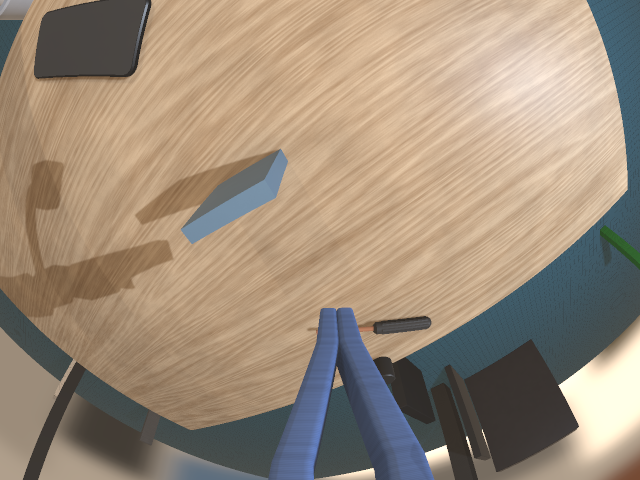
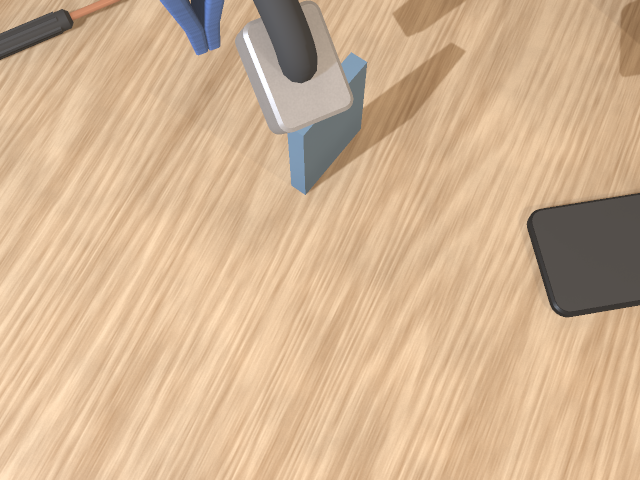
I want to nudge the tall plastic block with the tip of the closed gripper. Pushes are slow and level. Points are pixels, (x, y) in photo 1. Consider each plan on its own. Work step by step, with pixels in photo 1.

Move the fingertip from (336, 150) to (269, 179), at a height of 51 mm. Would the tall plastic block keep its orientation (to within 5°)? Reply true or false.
Center of mass: (240, 190)
The line of the push goes through the center of mass.
That leaves almost no lever to turn it.
Answer: true

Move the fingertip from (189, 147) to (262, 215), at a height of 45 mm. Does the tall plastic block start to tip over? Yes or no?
Center of mass: (240, 190)
The push is 45 mm up, and the edge of the base is 6 mm past the center of mass.
Tipping takes table friction over about 0.1, and most tables have more.
Answer: Yes

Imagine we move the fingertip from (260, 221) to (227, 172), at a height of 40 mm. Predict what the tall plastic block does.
Center of mass: (240, 190)
The push is 40 mm up, and the edge of the base is 6 mm past the center of mass.
Tipping takes table friction over about 0.1, and most tables have more.
Answer: It starts to tip over.
